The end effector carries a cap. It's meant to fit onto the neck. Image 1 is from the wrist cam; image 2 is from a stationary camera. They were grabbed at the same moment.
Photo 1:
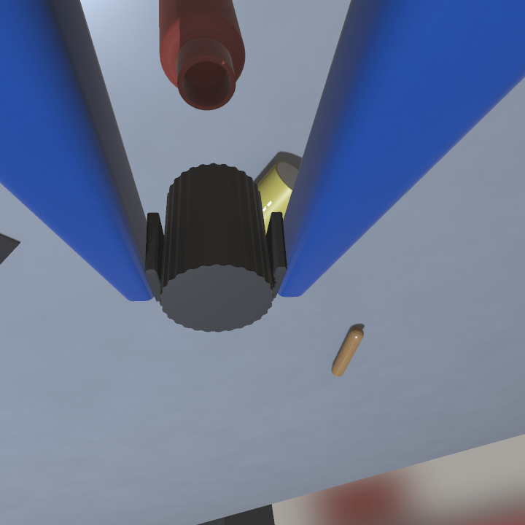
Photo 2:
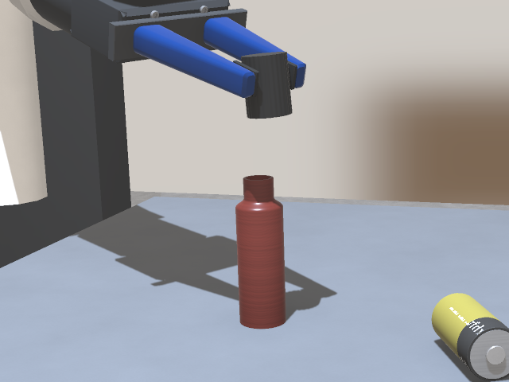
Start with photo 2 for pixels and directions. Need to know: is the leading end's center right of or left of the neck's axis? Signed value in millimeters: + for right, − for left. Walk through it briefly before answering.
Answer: Leading end at [269, 115], neck at [258, 177]
Gap along the axis ≈ 34.7 mm
Pushed straight on, it lands at [271, 180]
Its miss has a component of 13.4 px right
Scale that way ≈ 1.88 px/mm
Offset = 13.4 / 1.88 = 7.1 mm
So: 7.1

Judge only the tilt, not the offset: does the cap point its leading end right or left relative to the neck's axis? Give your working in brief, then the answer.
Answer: Leading end at [269, 115]
30 mm back along its center line: [264, 56]
If it were straight, that would be at [267, 56]
The difference has a component of 3.8 px left
At about 1.95 px/mm, that's 3.8 / 1.95 = 1.9 mm
Its tail end leans asin(1.9 / 30) = 4° that way, so its leading end points right
So: Right

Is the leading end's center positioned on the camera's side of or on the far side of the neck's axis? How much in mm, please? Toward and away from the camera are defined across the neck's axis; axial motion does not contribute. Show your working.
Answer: Photo 2: leading end at [269, 115], neck at [258, 177]
Photo 1: leading end at [214, 201], neck at [207, 84]
Let g be the gap along the axis, d the offset away from photo 2's camera, and s the offset to the right in photo 2
s ≈ 7.2 mm
In photo 2 it looks 32.3 mm out along the axis: 0.98 g + 0.18 d = 32.3
In photo 1 it looks -2.2 mm across the axis (right is positive): 0.72 d + 0.7 s = -2.2
Solving: g = 34.8 mm, d = -10.1 mm
So: 10.1 mm to the camera's side

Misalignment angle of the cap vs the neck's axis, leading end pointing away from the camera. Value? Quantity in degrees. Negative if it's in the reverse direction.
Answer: 1
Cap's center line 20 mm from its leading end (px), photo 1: [216, 260]
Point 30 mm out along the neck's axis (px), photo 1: [216, 150]
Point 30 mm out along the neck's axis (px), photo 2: [256, 122]
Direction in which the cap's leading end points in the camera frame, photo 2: [0.10, 0.97, 0.22]
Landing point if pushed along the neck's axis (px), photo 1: [205, 123]

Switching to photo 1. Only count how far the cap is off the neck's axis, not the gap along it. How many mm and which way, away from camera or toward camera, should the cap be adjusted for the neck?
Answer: 12.1 mm toward the camera.

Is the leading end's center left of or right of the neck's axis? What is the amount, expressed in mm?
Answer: 2.0 mm left

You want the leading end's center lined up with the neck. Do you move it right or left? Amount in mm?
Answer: 2.0 mm right

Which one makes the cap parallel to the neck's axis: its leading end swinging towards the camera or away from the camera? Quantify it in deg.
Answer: 2° towards

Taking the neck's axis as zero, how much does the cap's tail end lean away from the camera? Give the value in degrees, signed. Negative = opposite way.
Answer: -2

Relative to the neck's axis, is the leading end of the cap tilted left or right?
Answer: Right
